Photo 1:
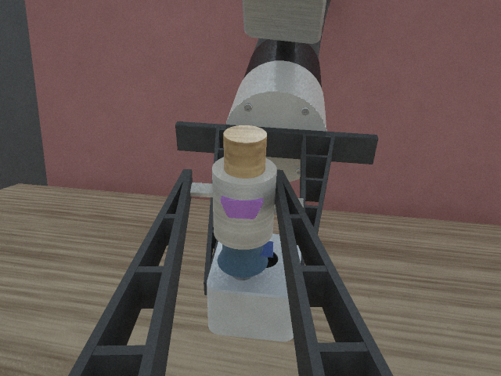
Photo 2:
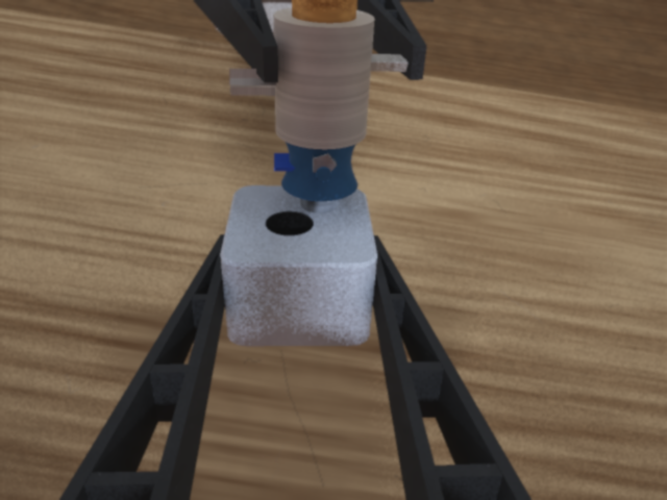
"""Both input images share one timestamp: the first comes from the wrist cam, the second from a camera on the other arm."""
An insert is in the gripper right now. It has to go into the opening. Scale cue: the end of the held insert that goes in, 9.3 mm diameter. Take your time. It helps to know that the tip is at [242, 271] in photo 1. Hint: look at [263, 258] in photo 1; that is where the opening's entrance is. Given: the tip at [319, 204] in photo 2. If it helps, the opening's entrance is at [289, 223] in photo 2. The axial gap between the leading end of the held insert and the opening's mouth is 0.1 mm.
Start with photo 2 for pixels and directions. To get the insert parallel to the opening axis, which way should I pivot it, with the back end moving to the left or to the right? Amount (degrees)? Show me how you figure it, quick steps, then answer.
Tip at [319, 204]
30 mm back along its center line: [322, 80]
If it were straight, that would be at [322, 80]
The difference has a component of 0.0 px to the right
At about 4.69 px/mm, that's 0.0 / 4.69 = 0.0 mm
Its back end leans asin(0.0 / 30) = 0° that way
So: 0 deg

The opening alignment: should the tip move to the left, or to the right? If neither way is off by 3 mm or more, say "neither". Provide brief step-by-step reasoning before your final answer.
Tip at [319, 204], opening at [289, 223]
Gap along the axis ≈ 0.1 mm
Pushed straight in, it lands at [319, 204]
Its miss has a component of 29.5 px to the right
Scale that way ≈ 4.25 px/mm
Offset = 29.5 / 4.25 = 6.9 mm
So: left

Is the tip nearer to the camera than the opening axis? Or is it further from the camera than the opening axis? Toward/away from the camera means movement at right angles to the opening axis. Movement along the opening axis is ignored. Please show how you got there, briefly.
Photo 2: tip at [319, 204], opening at [289, 223]
Photo 1: tip at [242, 271], opening at [263, 258]
Let g be the gap along the axis, d the offset away from photo 2's camera, and s the offset to the right in photo 2
s ≈ 6.9 mm
In photo 2 it looks 4.6 mm out along the axis: 0.86 g + 0.51 d - 0.02 s = 4.6
In photo 1 it looks -5.4 mm out along the axis: 0.76 g - 0.65 d + 0.04 s = -5.4
Solving: g = 0.2 mm, d = 9.0 mm
So: further
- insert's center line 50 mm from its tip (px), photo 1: [245, 147]
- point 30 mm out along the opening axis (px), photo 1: [267, 191]
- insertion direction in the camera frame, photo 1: [-0.03, 0.86, 0.52]
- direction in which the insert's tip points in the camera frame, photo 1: [-0.03, 0.86, 0.52]
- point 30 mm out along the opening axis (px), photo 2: [288, 93]
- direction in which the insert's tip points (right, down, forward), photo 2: [-0.04, 0.83, 0.55]
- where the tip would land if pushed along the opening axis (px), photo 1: [242, 272]
